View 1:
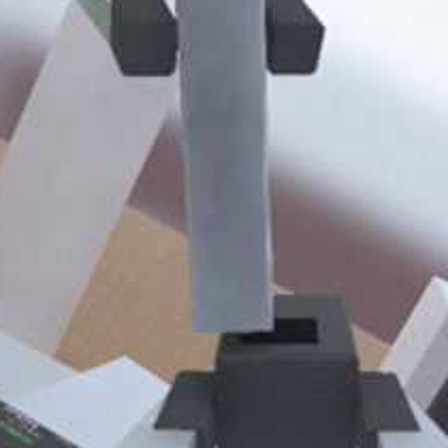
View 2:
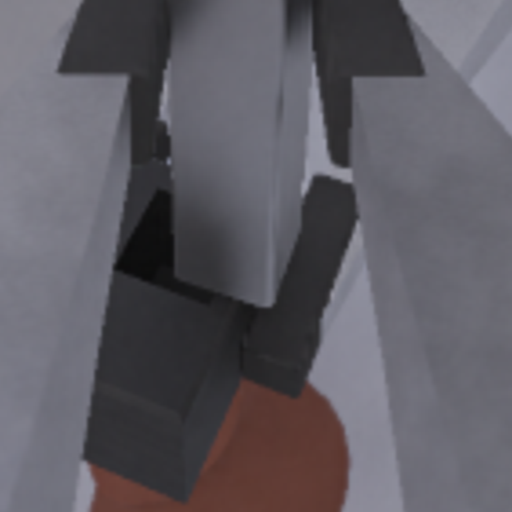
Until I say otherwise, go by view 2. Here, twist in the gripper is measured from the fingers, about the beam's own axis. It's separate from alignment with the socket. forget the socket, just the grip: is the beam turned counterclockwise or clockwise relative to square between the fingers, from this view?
clockwise
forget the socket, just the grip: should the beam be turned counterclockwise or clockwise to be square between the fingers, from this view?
counterclockwise
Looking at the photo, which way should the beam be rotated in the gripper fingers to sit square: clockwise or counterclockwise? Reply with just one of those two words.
counterclockwise
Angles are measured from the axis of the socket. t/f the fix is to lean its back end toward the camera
false
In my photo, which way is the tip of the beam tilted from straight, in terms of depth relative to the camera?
Away from the camera
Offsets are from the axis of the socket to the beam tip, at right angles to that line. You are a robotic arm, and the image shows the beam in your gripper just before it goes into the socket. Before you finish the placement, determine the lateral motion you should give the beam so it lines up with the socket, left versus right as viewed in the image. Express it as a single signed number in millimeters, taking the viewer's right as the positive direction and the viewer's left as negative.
-8.3 mm
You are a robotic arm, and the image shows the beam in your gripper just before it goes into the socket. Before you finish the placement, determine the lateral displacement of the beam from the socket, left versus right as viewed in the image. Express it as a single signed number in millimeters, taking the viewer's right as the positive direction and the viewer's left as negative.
+8.3 mm
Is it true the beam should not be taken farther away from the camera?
No
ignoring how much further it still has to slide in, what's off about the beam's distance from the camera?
it's too close
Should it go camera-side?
No.
